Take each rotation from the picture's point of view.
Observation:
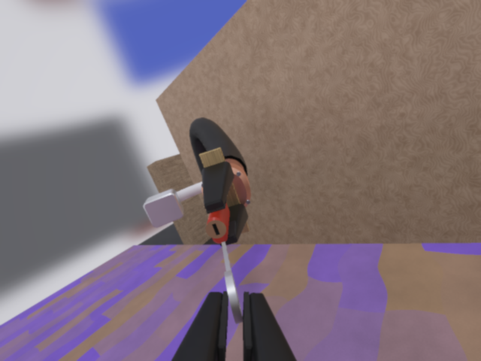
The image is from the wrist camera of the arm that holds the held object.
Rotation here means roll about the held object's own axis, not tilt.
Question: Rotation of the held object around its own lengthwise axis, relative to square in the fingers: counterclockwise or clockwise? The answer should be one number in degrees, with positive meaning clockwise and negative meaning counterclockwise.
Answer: -14
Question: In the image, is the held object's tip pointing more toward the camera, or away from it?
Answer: Away
